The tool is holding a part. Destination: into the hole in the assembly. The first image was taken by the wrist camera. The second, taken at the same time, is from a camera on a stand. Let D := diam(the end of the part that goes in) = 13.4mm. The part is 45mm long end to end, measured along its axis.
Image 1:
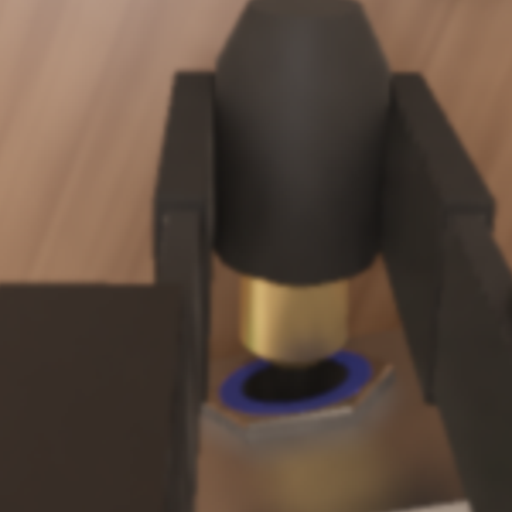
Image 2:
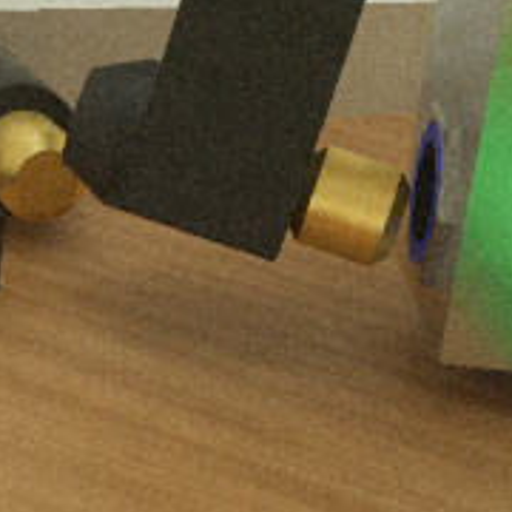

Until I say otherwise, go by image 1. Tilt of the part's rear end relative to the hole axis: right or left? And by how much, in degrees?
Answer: right, 10°
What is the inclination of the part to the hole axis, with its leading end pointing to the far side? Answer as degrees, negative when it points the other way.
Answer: 10
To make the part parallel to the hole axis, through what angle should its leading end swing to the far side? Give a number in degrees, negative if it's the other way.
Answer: -10
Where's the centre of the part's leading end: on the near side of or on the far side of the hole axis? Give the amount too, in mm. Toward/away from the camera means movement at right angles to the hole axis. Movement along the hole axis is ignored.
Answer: far side, 4.6 mm
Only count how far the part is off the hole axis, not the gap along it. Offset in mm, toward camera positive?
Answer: -4.6 mm
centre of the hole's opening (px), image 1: (294, 380)
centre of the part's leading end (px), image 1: (292, 347)
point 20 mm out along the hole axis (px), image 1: (267, 225)
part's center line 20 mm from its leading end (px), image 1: (297, 202)
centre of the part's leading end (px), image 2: (399, 223)
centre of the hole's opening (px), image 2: (424, 192)
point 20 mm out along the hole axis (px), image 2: (272, 175)
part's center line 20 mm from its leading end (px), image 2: (254, 174)
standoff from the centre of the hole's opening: 2.4 mm
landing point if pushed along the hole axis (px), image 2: (418, 225)
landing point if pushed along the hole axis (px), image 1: (295, 365)
